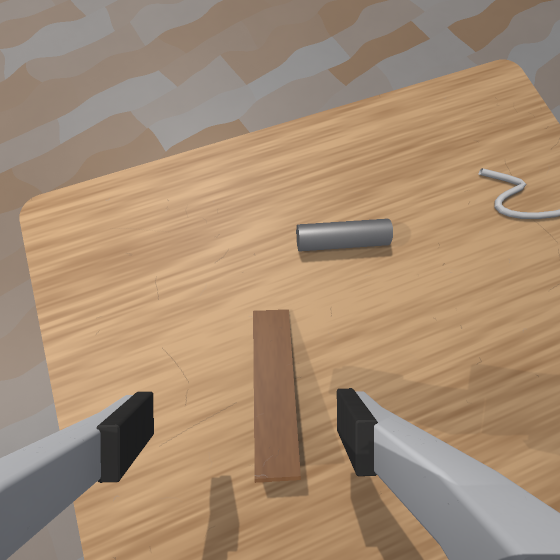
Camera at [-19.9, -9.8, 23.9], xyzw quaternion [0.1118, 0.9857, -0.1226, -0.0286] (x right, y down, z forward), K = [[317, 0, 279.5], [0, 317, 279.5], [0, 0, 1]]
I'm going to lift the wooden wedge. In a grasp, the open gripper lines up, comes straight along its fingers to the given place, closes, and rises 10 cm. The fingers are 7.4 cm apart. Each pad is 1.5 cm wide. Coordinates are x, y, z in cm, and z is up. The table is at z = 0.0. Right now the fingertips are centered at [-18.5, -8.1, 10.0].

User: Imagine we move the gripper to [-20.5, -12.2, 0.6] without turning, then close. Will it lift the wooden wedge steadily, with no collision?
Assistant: Yes.

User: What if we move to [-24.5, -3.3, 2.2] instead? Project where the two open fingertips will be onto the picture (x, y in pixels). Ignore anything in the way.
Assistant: [306, 449] and [424, 447]

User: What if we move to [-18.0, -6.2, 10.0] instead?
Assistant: [148, 468] and [337, 463]

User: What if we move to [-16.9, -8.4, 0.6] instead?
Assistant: [179, 392] and [286, 391]

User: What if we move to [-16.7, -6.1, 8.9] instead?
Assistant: [127, 471] and [304, 466]
